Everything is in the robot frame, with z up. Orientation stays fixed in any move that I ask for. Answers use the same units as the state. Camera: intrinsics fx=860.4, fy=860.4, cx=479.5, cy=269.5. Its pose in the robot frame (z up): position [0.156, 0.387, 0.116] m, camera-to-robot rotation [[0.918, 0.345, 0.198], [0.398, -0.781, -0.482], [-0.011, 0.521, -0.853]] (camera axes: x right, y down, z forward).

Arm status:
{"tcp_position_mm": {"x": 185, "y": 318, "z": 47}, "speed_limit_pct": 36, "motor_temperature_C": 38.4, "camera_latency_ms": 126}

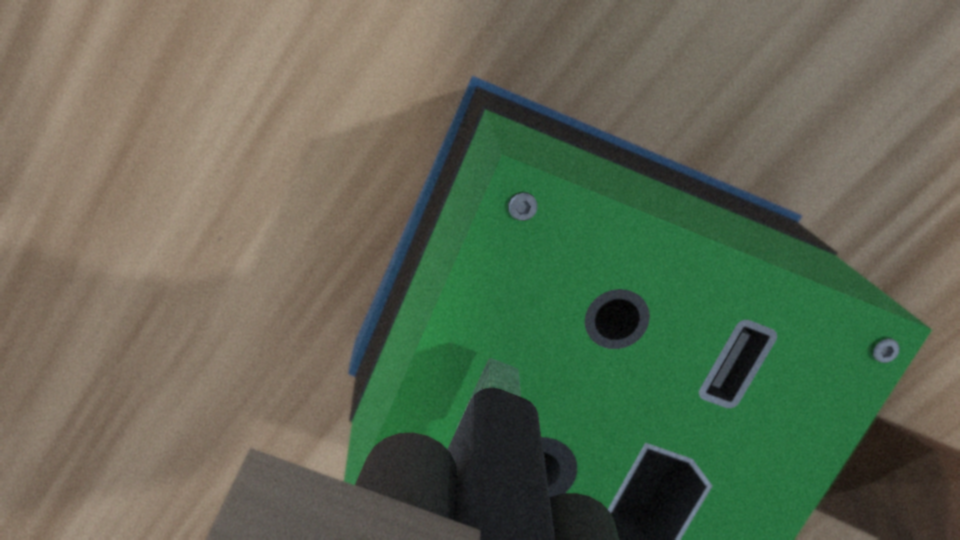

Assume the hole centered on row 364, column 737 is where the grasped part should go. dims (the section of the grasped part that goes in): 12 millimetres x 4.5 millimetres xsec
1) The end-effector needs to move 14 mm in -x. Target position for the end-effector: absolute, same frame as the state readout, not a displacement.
{"x": 171, "y": 318, "z": 47}
